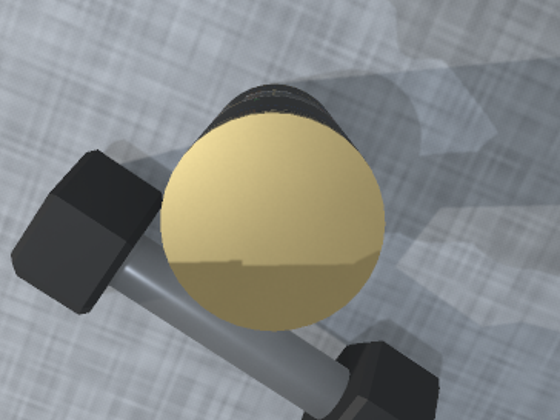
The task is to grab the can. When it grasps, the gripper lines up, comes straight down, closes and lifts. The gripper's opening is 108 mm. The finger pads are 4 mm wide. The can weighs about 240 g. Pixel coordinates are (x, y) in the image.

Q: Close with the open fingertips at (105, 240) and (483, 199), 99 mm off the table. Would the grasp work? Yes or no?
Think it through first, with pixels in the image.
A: Way in: clear.
The fingers overlap it by 35 mm from their tips.
Width at the pads: 52 mm
Once gripped, the pads press on it about 10° from head-on.
Weight: about 240 g
Center of mass: (273, 177), 8 mm horizontally from the middle of where it's gripped
The pads can hold that.
Answer: Yes
